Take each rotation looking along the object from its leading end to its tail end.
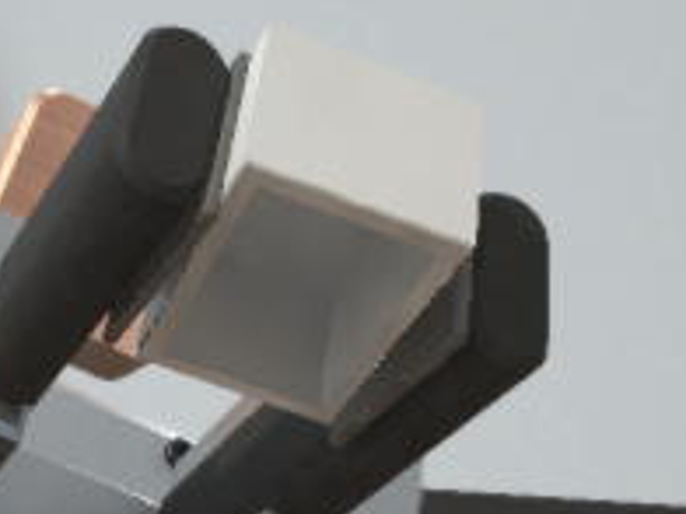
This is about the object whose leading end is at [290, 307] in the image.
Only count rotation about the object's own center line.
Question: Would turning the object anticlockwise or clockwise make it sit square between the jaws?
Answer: clockwise
